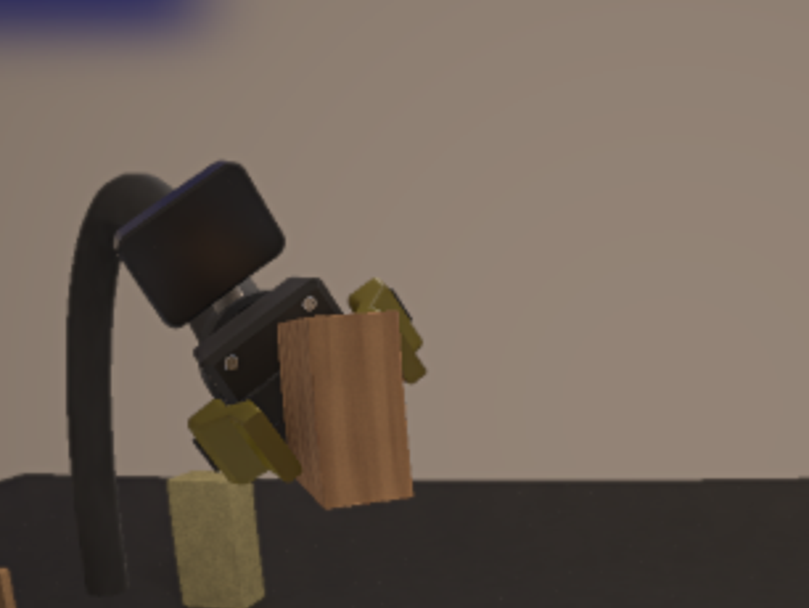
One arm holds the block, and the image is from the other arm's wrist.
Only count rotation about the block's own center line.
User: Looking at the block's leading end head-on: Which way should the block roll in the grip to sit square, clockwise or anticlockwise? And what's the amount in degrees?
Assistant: 32° anticlockwise
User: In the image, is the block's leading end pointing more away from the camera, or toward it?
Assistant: Toward
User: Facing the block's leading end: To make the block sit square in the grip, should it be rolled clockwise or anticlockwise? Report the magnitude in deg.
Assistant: 32° anticlockwise
